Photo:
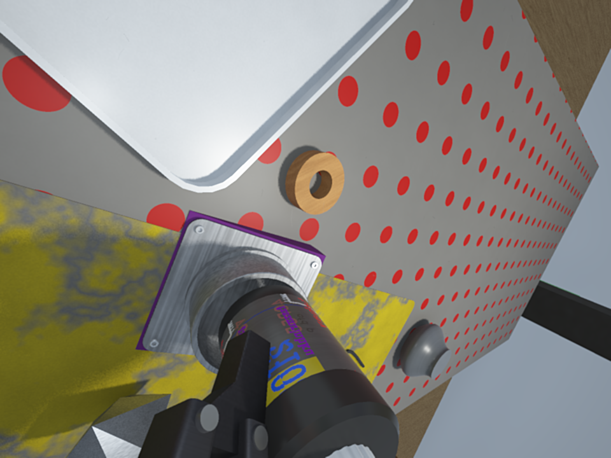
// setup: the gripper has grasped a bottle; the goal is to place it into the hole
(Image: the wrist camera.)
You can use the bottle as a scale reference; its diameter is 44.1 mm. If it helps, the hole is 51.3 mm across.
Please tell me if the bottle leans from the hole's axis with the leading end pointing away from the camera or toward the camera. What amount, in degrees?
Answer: 0°
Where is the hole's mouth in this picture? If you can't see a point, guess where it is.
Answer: (255, 327)
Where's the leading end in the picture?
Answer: (265, 325)
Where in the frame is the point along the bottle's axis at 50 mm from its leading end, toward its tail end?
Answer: (309, 418)
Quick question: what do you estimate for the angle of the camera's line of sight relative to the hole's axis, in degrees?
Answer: 39°
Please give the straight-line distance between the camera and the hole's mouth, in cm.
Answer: 14.0 cm
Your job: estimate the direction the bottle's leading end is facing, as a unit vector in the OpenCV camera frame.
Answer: [-0.40, -0.29, 0.87]
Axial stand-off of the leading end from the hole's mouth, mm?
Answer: 1.0 mm
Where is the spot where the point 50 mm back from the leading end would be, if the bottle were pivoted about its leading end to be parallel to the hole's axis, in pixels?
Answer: (309, 418)
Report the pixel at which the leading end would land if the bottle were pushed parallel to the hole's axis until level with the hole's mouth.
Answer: (265, 323)
